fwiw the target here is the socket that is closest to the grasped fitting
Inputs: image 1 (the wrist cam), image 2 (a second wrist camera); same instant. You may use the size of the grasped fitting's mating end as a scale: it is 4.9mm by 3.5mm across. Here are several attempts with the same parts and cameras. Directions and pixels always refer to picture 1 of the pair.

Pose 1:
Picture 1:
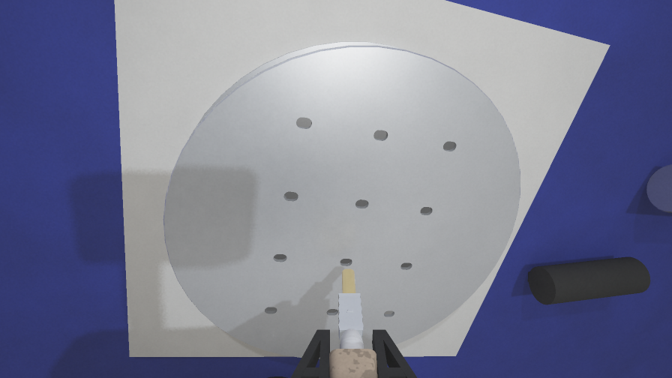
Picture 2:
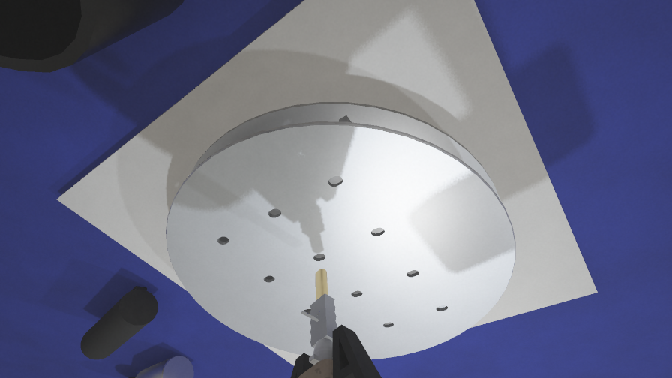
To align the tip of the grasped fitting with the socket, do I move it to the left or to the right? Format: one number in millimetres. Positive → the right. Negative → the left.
0.4

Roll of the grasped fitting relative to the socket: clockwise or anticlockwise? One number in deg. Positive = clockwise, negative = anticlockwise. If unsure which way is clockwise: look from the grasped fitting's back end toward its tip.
-12

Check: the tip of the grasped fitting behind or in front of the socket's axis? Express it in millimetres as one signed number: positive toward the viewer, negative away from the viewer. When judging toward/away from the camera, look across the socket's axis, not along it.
1.3

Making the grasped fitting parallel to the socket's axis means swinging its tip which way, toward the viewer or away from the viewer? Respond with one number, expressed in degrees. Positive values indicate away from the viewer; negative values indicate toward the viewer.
-4
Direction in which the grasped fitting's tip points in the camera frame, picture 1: [0.00, -0.43, 0.90]

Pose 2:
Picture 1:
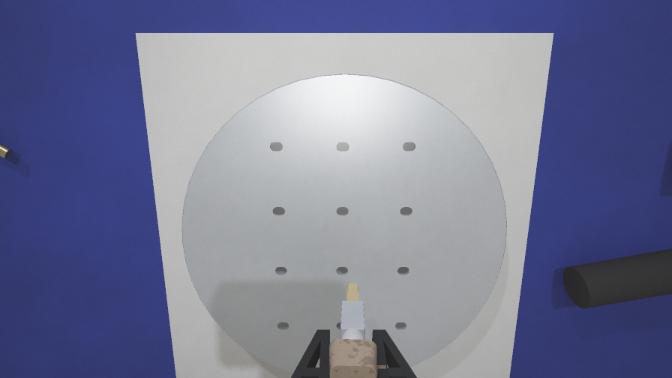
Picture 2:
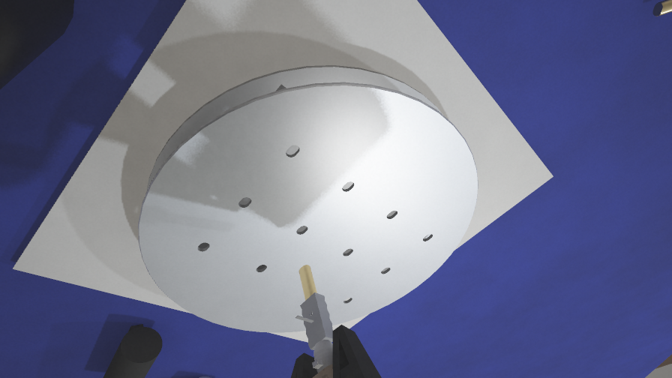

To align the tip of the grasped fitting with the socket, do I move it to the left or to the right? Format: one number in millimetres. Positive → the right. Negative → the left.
-3.9

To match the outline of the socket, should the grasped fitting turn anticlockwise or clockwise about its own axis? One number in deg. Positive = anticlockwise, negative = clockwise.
0

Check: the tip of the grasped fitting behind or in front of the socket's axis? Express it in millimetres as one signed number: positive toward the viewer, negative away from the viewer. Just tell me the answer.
0.8

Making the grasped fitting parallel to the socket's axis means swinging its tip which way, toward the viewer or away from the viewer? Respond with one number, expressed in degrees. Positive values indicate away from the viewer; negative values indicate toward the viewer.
0
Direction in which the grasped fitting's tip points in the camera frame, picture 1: [0.04, -0.22, 0.97]

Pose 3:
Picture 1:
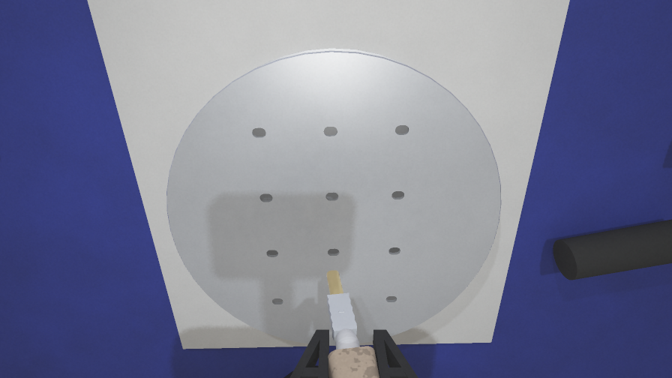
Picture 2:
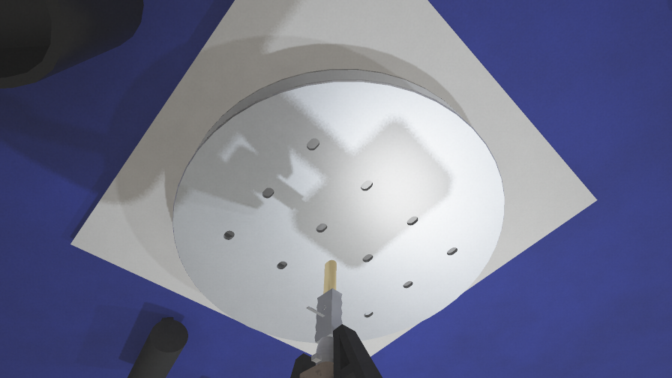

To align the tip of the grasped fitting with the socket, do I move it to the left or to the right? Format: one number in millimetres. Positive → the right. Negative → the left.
0.4

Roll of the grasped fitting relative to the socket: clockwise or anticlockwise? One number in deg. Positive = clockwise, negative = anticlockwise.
1

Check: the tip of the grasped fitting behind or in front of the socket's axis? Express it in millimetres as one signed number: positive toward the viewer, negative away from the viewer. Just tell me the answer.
3.4

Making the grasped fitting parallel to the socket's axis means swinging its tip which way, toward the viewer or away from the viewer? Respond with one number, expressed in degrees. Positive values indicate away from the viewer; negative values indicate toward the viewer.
0
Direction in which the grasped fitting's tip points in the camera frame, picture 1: [-0.14, -0.41, 0.90]

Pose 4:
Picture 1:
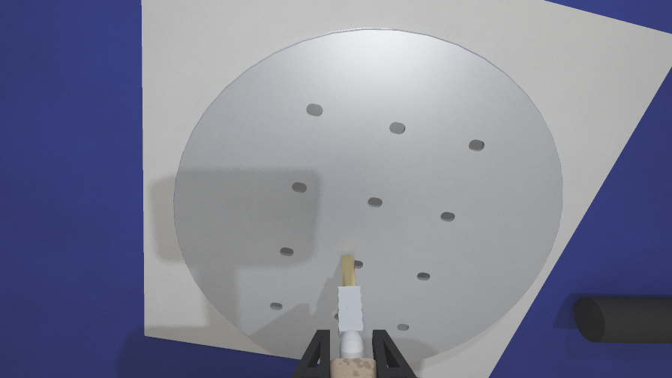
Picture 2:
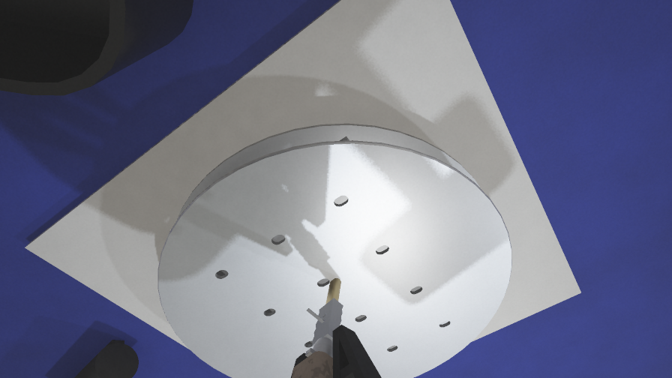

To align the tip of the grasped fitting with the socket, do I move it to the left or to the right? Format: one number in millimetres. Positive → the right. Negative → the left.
3.2

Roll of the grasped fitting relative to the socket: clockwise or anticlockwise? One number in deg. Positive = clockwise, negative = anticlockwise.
-12

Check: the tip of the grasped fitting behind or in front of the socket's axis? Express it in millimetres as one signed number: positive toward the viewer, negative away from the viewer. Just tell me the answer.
3.5

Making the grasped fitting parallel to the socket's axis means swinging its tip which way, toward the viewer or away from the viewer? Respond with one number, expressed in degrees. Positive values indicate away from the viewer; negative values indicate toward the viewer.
14
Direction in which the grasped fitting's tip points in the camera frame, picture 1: [-0.01, -0.63, 0.78]

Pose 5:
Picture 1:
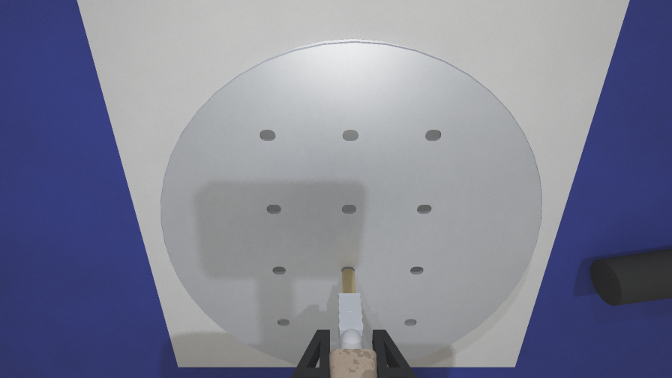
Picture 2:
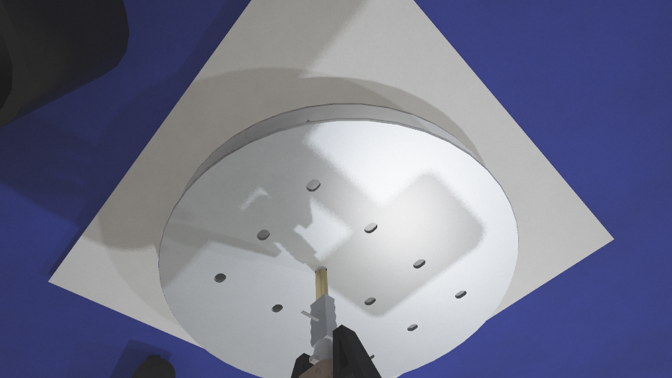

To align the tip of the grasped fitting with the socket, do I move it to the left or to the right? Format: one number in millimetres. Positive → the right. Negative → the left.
0.0

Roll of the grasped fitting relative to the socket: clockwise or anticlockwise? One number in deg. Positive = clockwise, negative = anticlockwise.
0

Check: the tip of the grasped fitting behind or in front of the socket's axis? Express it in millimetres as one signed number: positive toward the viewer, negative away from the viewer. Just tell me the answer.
0.0

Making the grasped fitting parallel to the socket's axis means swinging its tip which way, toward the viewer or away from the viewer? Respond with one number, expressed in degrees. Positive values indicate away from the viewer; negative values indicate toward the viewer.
0
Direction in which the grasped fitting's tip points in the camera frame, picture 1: [0.00, -0.43, 0.90]
